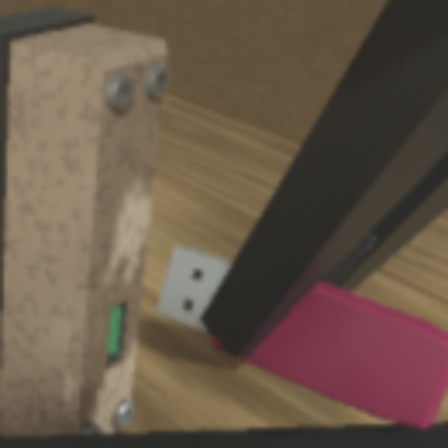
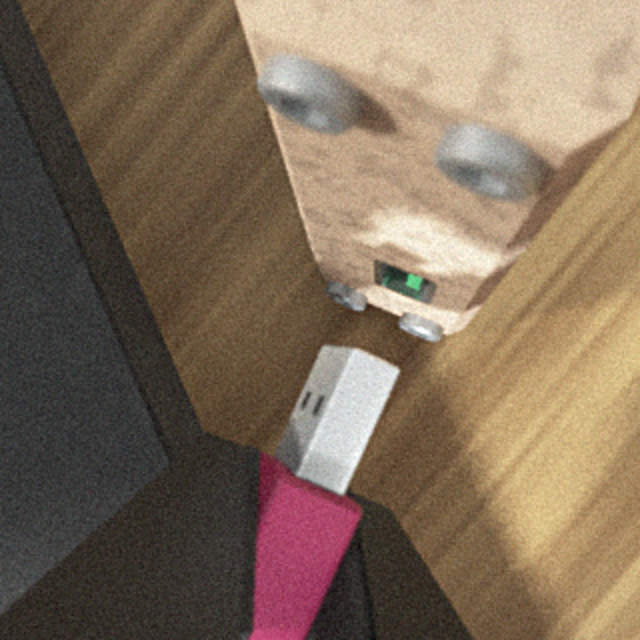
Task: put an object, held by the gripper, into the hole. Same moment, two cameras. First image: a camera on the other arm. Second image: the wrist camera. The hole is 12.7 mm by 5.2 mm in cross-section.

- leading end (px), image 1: (171, 278)
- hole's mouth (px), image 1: (117, 333)
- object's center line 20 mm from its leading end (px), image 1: (275, 319)
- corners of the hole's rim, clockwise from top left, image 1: (111, 307), (128, 298), (122, 357), (106, 368)
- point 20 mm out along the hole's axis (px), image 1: (210, 372)
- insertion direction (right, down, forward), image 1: [-0.76, -0.33, 0.56]
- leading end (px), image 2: (359, 355)
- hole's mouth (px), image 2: (403, 283)
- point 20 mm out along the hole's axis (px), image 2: (330, 454)
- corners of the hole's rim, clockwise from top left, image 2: (381, 261), (430, 281), (422, 301), (380, 284)
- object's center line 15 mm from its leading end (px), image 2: (291, 506)
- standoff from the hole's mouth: 10.2 mm
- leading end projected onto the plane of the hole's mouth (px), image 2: (404, 250)
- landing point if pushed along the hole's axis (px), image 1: (122, 260)
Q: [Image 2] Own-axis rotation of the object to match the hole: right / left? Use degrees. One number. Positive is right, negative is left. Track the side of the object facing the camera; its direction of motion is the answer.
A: -18.0
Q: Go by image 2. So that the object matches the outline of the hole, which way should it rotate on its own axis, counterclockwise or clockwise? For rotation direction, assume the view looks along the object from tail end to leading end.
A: counterclockwise
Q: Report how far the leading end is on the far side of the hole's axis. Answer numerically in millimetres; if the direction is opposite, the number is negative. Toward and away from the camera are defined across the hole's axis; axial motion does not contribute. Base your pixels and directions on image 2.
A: -14.9
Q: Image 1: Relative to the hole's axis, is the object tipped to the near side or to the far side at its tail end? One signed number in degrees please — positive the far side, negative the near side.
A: -0.8
